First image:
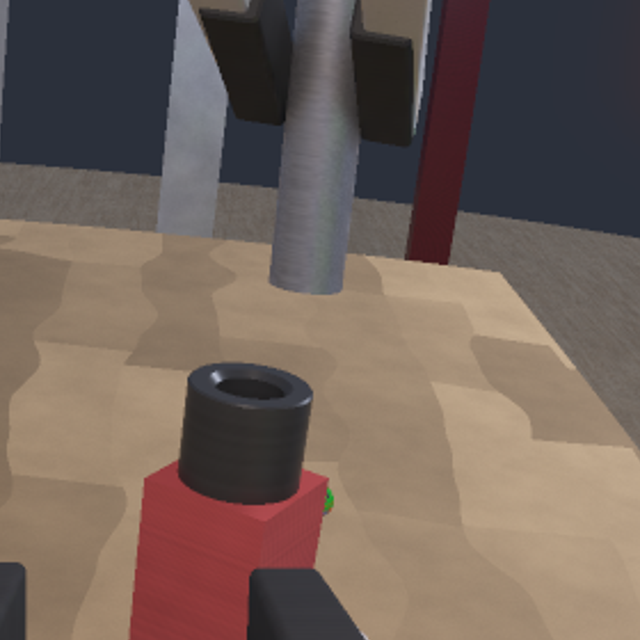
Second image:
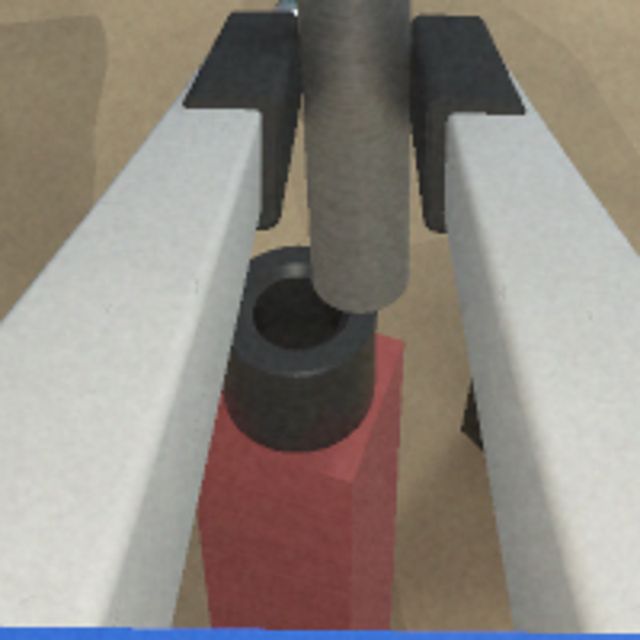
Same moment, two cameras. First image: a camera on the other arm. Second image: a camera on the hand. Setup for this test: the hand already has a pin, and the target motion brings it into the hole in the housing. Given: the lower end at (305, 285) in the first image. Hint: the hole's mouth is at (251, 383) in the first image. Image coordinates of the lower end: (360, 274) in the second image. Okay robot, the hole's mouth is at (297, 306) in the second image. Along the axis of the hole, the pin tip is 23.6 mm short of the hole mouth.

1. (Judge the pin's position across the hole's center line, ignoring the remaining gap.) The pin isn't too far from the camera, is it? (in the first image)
No, it isn't.
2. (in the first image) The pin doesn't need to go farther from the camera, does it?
Yes, it does.
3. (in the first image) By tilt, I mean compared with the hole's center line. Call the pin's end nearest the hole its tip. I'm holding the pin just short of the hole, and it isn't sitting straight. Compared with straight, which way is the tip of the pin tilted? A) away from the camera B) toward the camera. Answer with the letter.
B
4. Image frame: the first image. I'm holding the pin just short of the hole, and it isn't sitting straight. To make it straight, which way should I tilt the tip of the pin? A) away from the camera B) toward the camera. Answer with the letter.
A
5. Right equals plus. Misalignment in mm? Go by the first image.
7.0 mm
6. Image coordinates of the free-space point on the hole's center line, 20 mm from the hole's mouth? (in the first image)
(264, 277)
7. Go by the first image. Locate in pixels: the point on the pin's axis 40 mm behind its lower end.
(331, 42)
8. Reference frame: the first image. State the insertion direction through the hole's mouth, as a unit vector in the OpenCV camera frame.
[-0.10, 0.89, 0.45]
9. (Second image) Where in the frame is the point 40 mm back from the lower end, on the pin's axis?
(354, 18)
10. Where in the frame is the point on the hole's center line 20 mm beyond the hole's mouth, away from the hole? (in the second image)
(294, 211)
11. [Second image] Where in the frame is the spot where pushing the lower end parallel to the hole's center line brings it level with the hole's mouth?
(359, 387)
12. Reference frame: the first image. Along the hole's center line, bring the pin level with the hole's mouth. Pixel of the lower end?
(286, 417)
